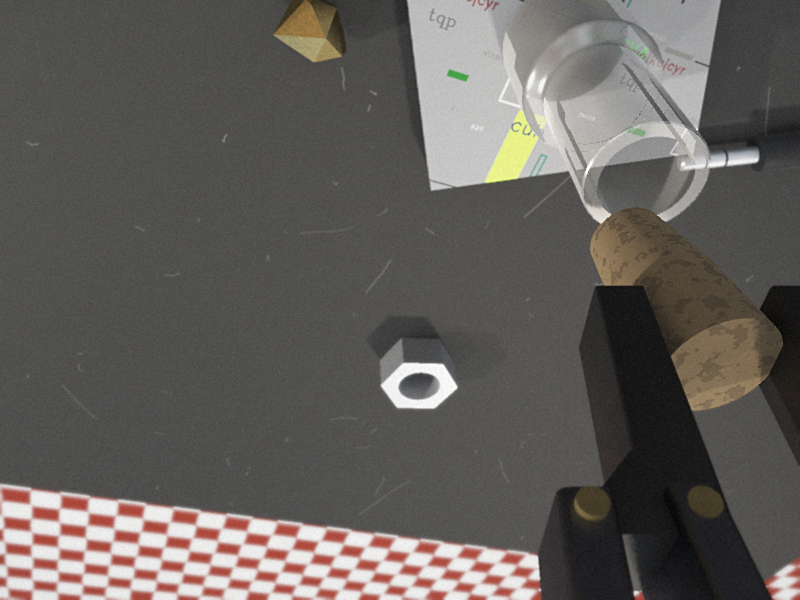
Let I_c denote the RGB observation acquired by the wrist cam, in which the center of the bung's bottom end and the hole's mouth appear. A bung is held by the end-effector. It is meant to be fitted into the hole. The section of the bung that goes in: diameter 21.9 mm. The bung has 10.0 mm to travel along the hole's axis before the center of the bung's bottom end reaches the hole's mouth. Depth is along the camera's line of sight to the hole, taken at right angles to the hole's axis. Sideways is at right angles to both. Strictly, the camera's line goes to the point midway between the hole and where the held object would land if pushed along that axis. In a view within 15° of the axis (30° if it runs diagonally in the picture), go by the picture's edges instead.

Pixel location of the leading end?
[625, 238]
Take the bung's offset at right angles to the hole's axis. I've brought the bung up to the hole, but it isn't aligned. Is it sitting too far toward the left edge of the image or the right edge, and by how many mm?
The left edge, 10 mm
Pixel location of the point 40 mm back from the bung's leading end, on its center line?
[714, 358]
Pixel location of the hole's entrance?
[645, 180]
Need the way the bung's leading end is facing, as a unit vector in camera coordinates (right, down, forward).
[-0.15, -0.62, 0.77]
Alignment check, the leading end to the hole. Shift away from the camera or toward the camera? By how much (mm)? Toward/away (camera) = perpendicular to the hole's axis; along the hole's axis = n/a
toward, 4 mm
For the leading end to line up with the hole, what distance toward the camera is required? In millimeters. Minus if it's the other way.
+4
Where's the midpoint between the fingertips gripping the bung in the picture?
[694, 318]
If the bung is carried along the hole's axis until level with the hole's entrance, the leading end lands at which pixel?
[613, 213]
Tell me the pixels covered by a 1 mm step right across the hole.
4.6
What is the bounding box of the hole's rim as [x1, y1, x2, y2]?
[597, 136, 695, 220]
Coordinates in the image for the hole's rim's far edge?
[662, 212]
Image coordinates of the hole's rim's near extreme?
[627, 145]
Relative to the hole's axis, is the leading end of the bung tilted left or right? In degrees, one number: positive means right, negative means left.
-7
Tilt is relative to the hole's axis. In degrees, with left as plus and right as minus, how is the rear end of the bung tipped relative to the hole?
-7°
